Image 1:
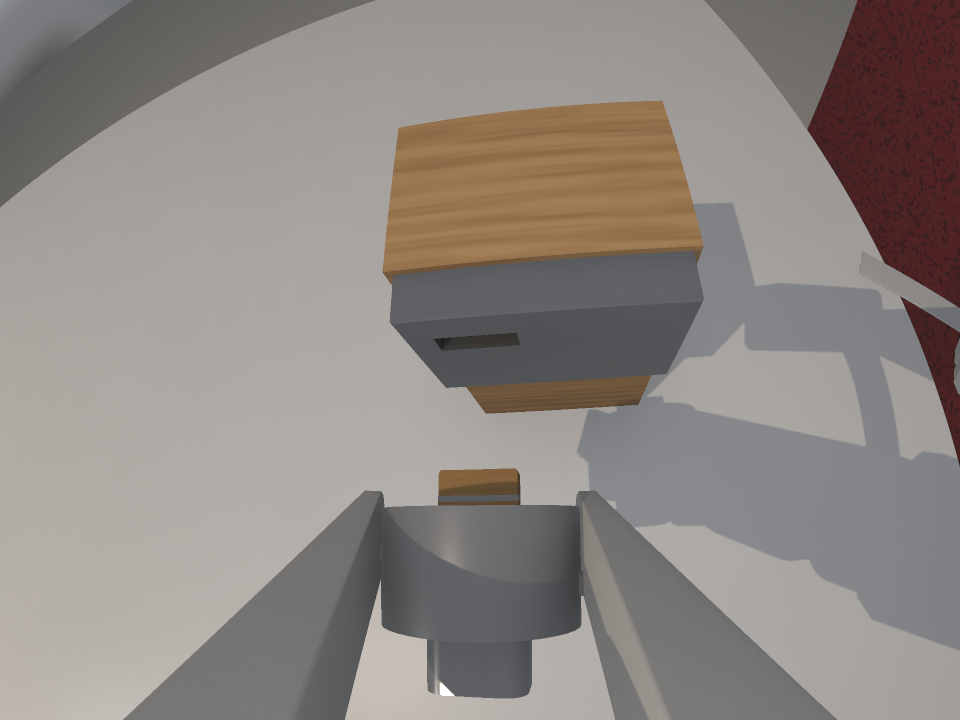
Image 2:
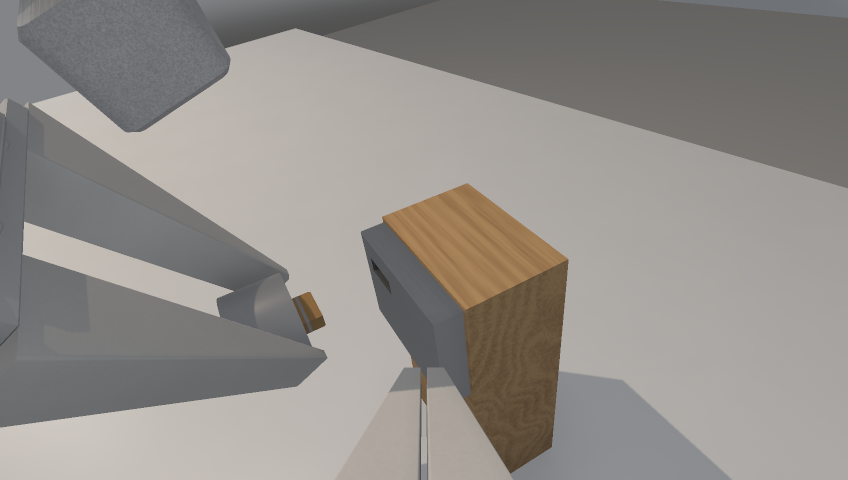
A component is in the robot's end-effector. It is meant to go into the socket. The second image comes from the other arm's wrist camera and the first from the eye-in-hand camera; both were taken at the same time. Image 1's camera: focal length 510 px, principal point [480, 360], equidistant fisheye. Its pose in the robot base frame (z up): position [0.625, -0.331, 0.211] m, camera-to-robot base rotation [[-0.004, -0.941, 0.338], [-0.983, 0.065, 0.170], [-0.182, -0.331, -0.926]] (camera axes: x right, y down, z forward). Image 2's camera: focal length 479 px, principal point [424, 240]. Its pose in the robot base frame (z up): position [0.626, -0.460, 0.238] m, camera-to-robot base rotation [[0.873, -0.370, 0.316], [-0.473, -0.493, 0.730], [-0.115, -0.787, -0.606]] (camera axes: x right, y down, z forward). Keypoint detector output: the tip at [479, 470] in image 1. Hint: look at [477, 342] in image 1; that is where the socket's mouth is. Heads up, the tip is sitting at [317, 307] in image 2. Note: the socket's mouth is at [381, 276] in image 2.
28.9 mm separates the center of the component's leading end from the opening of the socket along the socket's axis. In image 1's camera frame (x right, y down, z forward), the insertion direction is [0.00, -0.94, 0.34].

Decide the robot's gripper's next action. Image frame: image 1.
Move the component 2 mm toward the camera. Then guide it straight in.
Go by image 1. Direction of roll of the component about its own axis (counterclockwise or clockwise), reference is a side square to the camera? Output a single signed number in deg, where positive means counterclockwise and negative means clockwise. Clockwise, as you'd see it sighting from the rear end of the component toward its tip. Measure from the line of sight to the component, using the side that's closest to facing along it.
10
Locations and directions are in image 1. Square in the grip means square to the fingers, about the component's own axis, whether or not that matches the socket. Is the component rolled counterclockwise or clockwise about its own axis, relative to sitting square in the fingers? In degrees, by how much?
10° counterclockwise
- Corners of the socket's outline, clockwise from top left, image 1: [437, 339], [513, 334], [516, 344], [444, 349]
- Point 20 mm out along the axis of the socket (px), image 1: [477, 428]
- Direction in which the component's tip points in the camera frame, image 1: [0.00, -0.94, 0.34]
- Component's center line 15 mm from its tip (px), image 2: [282, 323]
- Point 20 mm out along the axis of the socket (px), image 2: [337, 295]
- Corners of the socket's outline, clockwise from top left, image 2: [371, 259], [388, 282], [390, 292], [374, 270]
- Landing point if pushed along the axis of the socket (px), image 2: [381, 279]
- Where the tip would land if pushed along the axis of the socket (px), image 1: [479, 345]
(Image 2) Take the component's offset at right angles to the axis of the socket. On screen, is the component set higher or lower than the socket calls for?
lower
